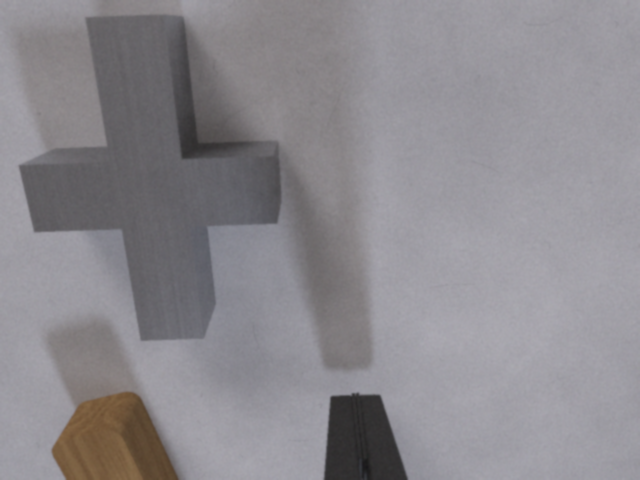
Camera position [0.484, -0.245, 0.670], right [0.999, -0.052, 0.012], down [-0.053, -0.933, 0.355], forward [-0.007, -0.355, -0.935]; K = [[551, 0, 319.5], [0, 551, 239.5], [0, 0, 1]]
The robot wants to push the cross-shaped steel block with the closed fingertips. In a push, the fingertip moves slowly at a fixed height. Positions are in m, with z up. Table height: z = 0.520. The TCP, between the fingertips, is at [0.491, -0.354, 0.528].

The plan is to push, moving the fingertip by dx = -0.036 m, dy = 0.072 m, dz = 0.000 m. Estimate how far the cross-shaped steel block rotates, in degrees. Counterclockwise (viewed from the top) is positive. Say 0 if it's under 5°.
10

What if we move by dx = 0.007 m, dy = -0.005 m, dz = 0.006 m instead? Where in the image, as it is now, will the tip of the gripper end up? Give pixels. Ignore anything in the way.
[380, 430]

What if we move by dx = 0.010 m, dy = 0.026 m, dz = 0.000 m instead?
[386, 330]
